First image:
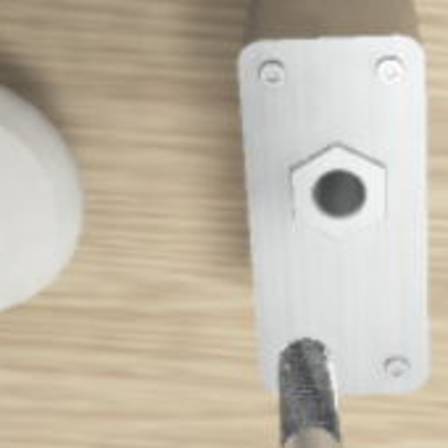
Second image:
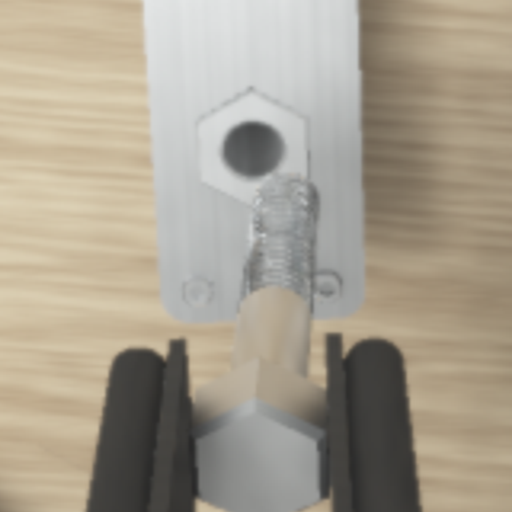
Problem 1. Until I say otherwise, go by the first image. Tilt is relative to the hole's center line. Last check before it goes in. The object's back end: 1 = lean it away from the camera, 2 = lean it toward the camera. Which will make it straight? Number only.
1
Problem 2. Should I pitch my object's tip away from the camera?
No.
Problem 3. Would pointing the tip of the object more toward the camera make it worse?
No
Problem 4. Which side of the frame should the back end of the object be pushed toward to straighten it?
Left
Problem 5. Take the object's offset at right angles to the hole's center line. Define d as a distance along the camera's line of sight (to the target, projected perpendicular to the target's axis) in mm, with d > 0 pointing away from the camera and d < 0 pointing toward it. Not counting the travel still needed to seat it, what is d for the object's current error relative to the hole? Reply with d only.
9
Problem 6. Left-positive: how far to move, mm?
-5 mm
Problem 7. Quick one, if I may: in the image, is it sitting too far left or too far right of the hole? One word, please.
left
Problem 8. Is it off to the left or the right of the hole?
left
